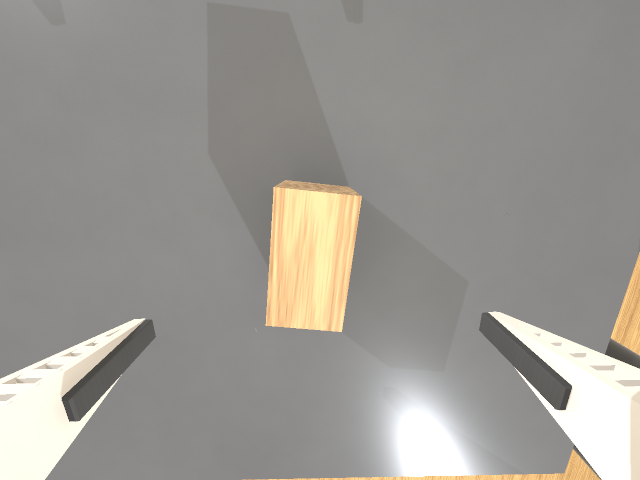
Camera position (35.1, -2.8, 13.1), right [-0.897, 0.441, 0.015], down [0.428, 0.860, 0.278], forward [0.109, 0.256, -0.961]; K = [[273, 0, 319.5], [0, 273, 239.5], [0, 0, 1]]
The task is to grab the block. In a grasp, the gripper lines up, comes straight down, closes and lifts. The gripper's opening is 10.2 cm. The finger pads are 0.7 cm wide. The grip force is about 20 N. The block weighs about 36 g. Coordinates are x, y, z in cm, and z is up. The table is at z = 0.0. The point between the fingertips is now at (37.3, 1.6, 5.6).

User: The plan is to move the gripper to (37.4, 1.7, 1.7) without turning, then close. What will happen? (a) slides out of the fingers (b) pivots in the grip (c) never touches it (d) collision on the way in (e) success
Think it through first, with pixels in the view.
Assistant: Open fingertips: (202, 280) and (428, 276)
Their height above the table: 1.7 cm
Way in: clear.
The fingers overlap it by 1.9 cm from their tips.
Width at the pads: 3.0 cm
Once gripped, the pads press on it head-on.
Weight: about 36 g
Center of mass: (311, 250), 1.4 cm horizontally from the middle of where it's gripped
The pads can hold that.
Answer: e
